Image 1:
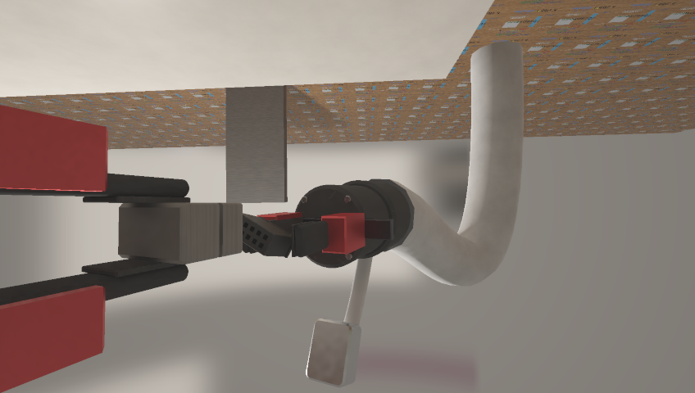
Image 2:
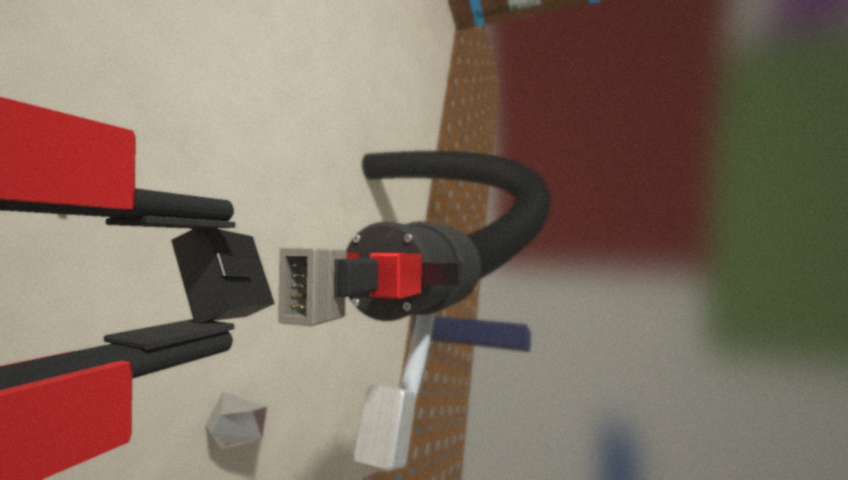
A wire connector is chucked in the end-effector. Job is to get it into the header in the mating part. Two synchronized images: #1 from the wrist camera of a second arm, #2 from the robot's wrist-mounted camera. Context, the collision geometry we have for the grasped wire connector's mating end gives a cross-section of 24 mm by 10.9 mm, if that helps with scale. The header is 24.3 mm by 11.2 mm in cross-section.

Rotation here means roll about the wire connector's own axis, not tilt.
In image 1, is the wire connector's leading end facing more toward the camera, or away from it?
Toward

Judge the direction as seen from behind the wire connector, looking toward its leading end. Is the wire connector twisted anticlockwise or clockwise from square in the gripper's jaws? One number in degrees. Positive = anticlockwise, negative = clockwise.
+24

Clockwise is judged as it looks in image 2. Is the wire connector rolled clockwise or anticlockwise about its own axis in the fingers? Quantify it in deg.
24° anticlockwise

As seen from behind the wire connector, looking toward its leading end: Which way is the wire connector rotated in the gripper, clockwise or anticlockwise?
Anticlockwise
